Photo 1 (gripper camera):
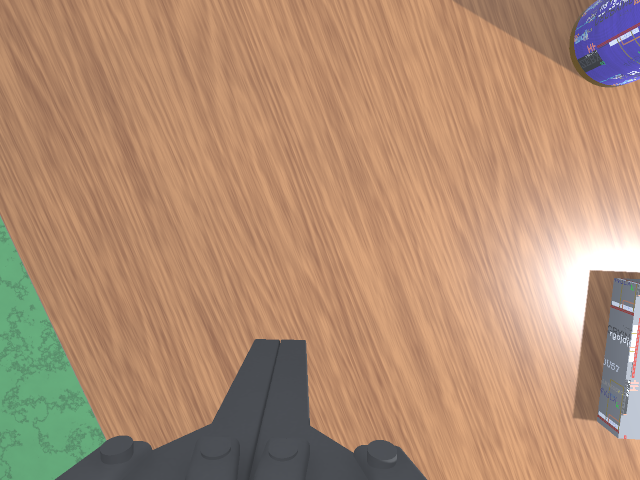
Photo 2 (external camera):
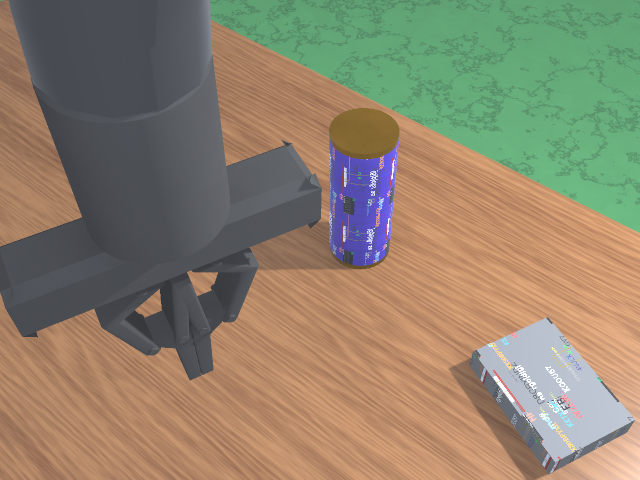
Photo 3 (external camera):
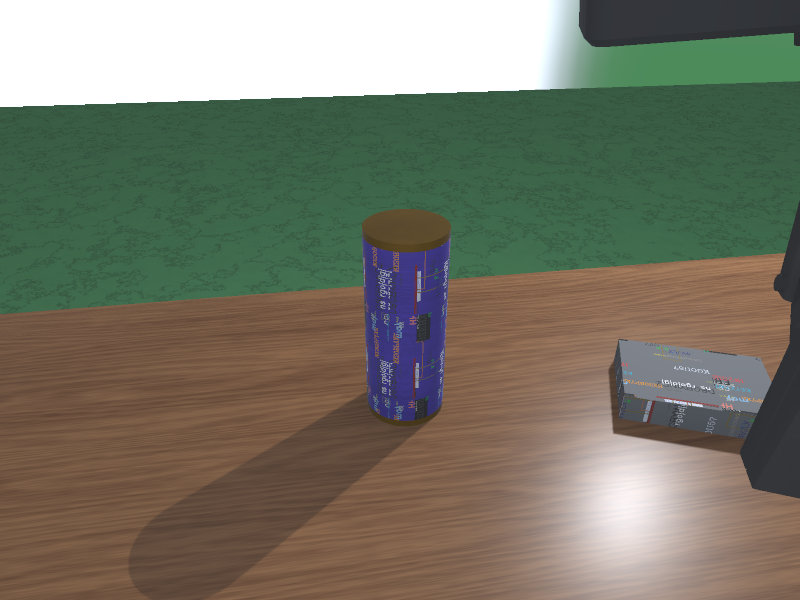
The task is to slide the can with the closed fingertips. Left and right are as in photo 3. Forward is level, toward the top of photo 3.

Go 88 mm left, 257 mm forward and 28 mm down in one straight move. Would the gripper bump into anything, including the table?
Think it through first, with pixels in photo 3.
Path of the gripper's tip: (775, 475) to (420, 211)
Height above the table: 154 mm to 126 mm
After 211 mm, a finger hits the can at (448, 233).
Answer: Yes.
